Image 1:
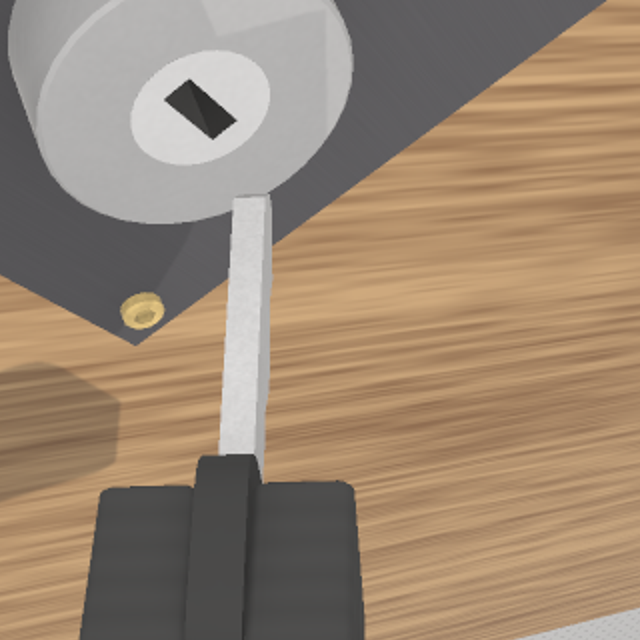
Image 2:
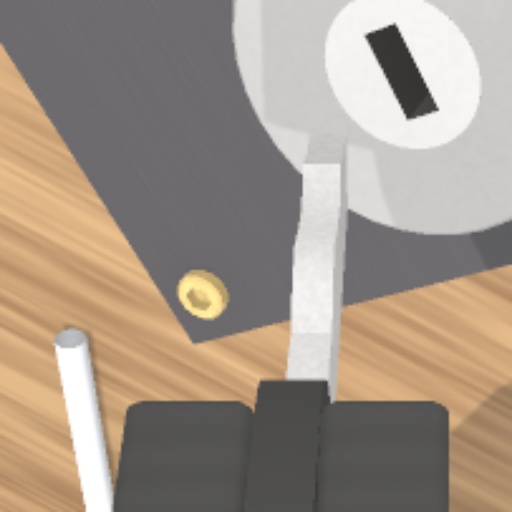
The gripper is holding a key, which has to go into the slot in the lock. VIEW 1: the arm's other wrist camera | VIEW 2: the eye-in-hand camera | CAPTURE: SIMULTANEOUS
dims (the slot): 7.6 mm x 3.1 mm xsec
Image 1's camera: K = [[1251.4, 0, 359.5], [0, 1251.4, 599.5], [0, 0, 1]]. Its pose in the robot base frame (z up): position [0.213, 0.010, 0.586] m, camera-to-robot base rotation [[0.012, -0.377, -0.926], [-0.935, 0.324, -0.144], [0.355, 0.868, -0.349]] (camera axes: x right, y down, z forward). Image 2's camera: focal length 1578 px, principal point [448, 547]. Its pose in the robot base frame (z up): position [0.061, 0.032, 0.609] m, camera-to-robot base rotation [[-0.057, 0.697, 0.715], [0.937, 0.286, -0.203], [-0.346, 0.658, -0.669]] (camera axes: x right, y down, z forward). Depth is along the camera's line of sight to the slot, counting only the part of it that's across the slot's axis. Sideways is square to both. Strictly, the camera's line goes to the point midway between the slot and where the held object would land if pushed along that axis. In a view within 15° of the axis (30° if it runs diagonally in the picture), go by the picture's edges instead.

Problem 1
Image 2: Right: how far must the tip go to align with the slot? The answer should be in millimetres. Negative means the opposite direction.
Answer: 0.9

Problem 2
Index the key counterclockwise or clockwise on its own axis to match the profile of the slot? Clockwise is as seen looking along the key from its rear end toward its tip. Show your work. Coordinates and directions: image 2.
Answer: Across its tip, its midline runs from [310, 145] to [346, 145]
Matched to the slot, that would run from [313, 152] to [343, 138]
So it's rolled about 29° clockwise
Answer: Counterclockwise

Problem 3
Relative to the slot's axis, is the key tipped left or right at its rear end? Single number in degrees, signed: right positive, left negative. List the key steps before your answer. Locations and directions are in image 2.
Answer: Tip at [328, 145]
30 mm back along its center line: [305, 444]
If it were straight, that would be at [135, 382]
The difference has a component of 170.7 px right
At about 16.33 px/mm, that's 170.7 / 16.33 = 10.5 mm
Its rear end leans asin(10.5 / 30) = 20° that way, so its tip points left
Answer: 20

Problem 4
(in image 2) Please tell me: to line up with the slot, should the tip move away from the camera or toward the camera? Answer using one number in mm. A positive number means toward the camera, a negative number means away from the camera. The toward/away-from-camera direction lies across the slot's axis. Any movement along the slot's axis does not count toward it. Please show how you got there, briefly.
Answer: Image 2: tip at [328, 145], slot at [402, 72]
Image 1: tip at [255, 203], slot at [201, 110]
Let g be the gap along the axis, d the offset away from image 2's camera, and s the offset to the right in image 2
s ≈ -0.9 mm
In image 2 it looks 7.5 mm out along the axis: 0.57 g + 0.82 d = 7.5
In image 1 it looks 8.7 mm out along the axis: 0.73 g - 0.49 d - 0.47 s = 8.7
Solving: g = 11.9 mm, d = 0.9 mm
Answer: 0.9
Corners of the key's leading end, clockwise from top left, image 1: [239, 194], [269, 193], [272, 212], [242, 213]
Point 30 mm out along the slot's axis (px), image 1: [313, 375]
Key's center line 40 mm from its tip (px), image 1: [236, 608]
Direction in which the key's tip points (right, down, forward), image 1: [0.00, -0.88, 0.47]
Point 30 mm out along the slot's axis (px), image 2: [236, 279]
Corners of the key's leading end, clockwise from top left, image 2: [309, 133], [345, 133], [347, 157], [311, 157]
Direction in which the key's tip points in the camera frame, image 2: [0.00, -0.78, 0.62]
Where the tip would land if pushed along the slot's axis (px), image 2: [388, 72]
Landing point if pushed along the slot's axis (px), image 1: [213, 104]
